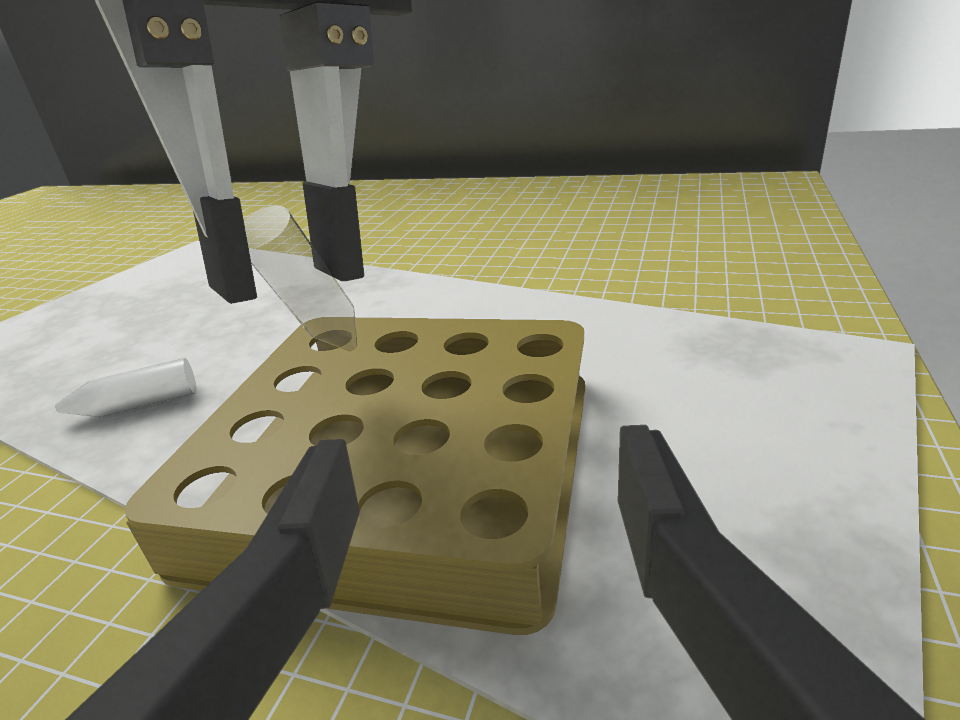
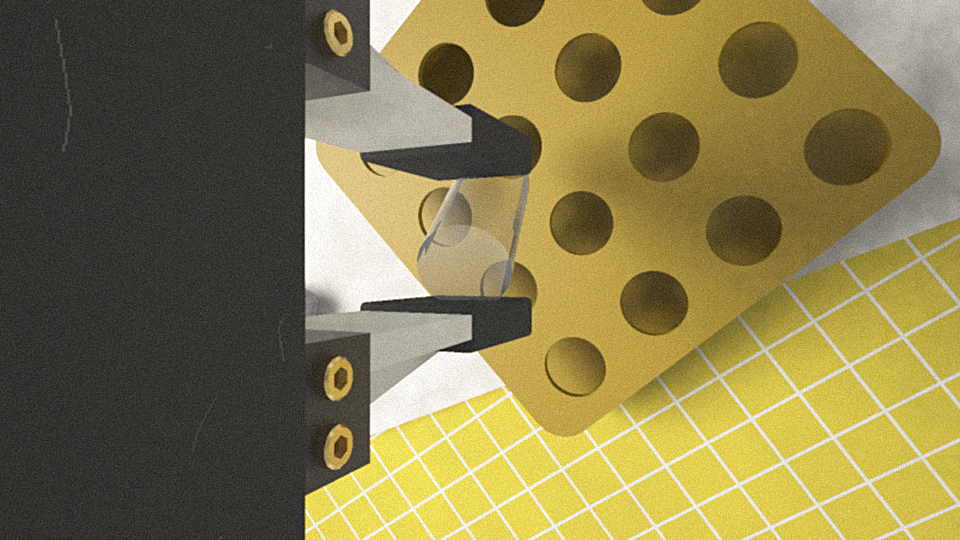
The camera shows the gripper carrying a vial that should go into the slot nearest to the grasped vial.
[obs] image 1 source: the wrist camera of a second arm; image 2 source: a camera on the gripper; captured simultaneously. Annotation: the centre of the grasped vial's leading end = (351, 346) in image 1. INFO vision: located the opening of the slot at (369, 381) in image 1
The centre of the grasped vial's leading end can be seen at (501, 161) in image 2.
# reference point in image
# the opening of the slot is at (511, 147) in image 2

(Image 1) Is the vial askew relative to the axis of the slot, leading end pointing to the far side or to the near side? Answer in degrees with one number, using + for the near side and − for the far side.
-18
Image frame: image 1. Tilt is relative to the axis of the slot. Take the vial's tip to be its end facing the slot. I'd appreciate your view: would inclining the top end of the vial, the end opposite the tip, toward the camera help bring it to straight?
No
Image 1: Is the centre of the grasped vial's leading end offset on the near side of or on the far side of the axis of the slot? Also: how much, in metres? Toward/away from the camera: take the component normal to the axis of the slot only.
near side, 0.0050 m
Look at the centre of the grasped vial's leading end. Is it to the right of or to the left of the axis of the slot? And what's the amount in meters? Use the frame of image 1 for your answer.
left, 0.0039 m
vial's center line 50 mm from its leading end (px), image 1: (286, 259)
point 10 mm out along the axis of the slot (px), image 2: (501, 145)
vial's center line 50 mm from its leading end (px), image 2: (475, 236)
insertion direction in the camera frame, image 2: [0.36, -0.14, 0.92]
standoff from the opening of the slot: 0.0212 m
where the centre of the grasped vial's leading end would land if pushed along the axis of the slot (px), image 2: (521, 162)
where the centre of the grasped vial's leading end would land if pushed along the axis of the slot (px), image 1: (362, 389)
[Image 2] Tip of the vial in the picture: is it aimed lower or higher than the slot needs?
higher
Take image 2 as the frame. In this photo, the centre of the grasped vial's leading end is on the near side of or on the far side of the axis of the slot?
near side
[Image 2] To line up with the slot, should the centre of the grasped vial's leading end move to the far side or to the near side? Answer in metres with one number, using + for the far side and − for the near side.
0.0042
